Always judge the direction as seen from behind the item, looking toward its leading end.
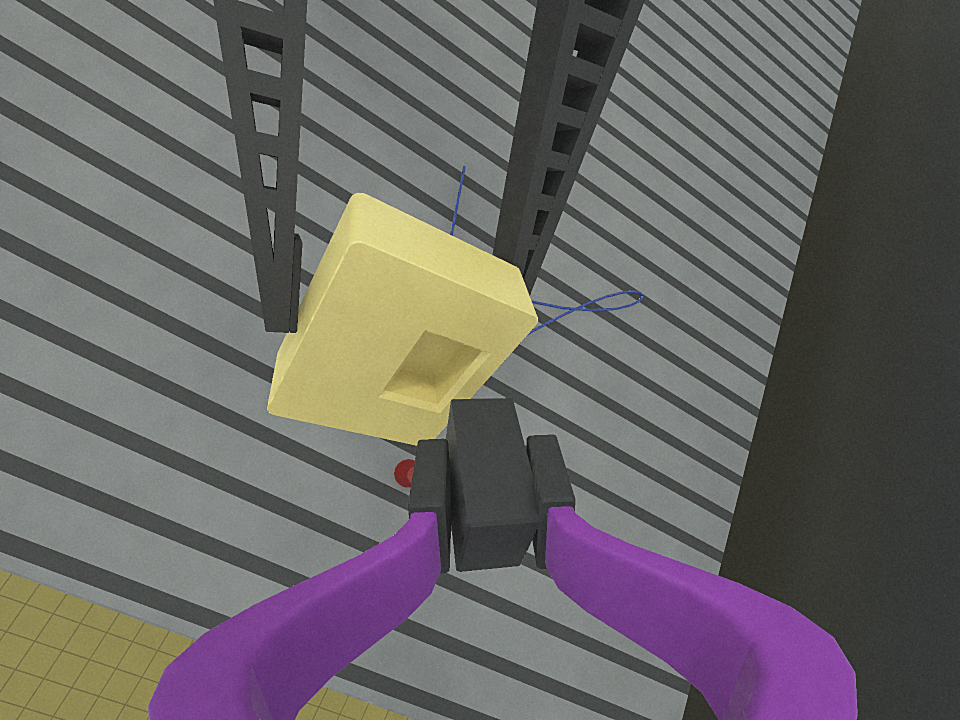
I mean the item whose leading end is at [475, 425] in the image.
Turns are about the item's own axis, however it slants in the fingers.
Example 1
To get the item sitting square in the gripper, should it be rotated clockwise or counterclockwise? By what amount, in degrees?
counterclockwise, 9°
